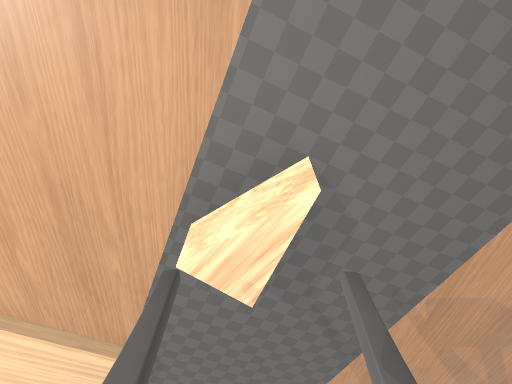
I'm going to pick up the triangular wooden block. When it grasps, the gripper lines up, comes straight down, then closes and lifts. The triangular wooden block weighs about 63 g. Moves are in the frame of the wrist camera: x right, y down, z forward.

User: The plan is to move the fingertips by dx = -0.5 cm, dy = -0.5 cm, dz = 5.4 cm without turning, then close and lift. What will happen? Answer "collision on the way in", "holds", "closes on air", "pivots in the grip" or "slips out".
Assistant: collision on the way in

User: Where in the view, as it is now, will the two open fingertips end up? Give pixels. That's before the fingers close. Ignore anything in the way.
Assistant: (194, 241) and (306, 242)
